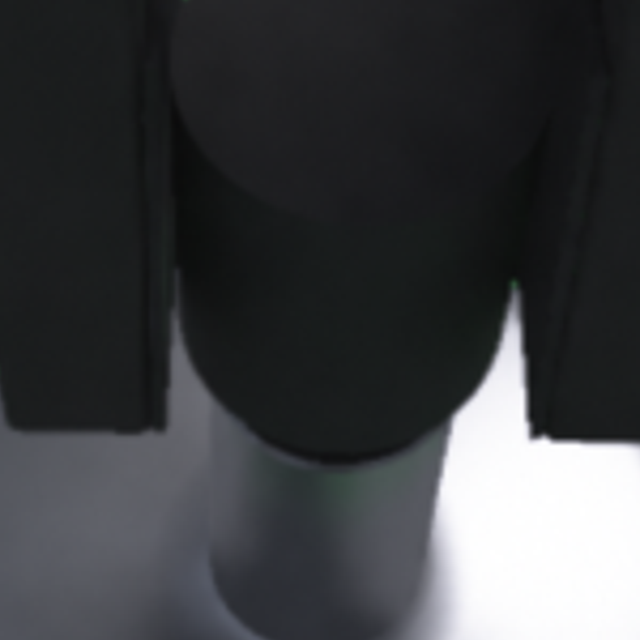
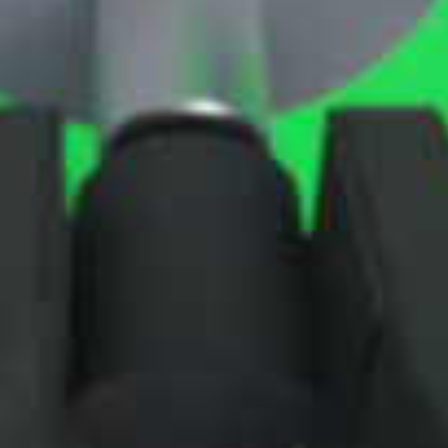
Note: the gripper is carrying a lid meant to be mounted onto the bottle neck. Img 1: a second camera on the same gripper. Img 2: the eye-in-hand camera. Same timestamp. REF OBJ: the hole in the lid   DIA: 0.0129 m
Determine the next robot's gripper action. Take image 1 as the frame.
It's lined up and straight, so push it straight on.
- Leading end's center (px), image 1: [341, 311]
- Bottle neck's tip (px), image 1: [337, 356]
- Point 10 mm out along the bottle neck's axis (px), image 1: [352, 217]
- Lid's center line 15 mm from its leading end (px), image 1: [363, 72]
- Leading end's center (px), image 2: [186, 205]
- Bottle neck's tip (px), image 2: [185, 165]
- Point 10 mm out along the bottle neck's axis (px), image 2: [191, 291]
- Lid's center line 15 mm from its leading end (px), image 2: [195, 411]
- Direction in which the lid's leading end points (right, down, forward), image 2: [-0.01, -0.82, 0.57]
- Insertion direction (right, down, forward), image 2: [-0.02, -0.83, 0.56]
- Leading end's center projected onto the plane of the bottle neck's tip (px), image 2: [184, 165]
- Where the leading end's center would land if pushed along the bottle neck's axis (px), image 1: [336, 355]
